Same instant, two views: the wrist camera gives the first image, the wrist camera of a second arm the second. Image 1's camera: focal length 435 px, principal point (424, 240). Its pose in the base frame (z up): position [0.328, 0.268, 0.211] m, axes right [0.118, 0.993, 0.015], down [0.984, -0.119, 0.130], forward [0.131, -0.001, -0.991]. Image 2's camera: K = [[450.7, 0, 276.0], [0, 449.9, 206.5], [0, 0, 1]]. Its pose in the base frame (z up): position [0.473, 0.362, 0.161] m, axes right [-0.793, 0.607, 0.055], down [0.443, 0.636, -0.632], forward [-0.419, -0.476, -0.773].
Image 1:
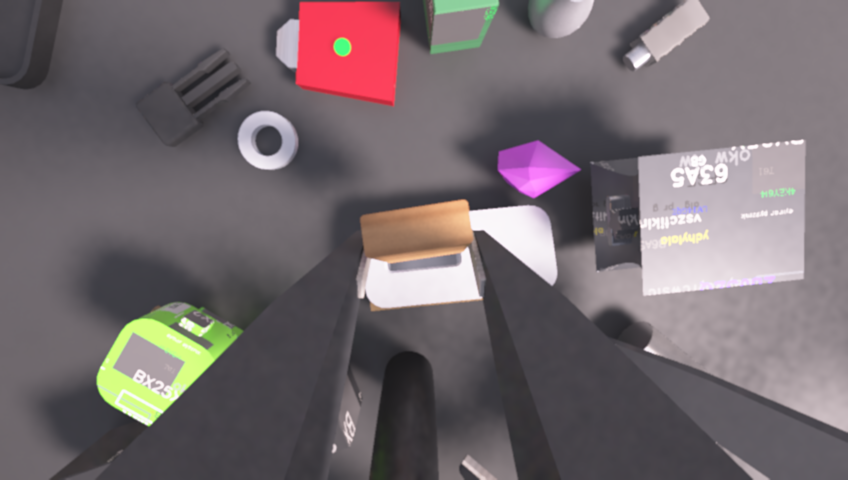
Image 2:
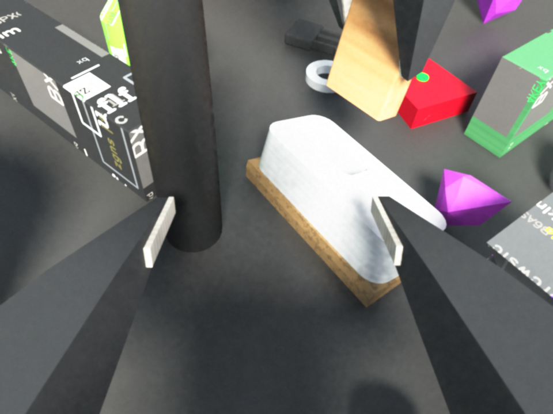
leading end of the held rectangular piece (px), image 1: (423, 241)
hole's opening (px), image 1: (422, 252)
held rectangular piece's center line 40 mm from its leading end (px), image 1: (417, 230)
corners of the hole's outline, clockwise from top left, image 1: (384, 240), (456, 232), (460, 264), (387, 271)
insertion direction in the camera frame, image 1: [0.01, 0.12, 0.99]
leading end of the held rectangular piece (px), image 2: (360, 99)
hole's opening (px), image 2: (335, 149)
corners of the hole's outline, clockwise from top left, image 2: (301, 131), (322, 127), (369, 167), (348, 174)
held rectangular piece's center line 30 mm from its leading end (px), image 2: (387, 26)
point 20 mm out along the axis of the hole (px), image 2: (351, 110)
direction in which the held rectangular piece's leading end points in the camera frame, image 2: [-0.21, 0.73, 0.65]
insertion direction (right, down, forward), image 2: [-0.26, 0.72, 0.64]
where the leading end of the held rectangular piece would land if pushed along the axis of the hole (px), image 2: (338, 150)
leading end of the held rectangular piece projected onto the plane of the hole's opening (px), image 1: (424, 249)

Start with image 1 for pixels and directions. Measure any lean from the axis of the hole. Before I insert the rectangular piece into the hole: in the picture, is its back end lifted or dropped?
Dropped

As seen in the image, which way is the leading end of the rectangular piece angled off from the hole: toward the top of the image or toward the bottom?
top

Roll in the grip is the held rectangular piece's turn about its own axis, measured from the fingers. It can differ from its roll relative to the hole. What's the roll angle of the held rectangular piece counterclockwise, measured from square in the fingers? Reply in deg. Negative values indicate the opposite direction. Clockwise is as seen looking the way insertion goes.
8

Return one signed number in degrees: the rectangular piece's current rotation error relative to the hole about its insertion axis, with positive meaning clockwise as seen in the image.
-3

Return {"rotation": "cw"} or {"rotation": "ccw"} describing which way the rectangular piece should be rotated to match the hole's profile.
{"rotation": "cw"}

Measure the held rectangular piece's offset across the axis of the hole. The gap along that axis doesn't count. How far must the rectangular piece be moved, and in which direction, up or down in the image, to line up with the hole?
1.3 mm down

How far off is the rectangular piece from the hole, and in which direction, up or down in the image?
1.3 mm up

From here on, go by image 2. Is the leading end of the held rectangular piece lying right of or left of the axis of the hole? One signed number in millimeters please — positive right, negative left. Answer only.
1.5

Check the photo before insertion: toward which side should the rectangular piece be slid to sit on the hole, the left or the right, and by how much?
The left, 1.5 mm
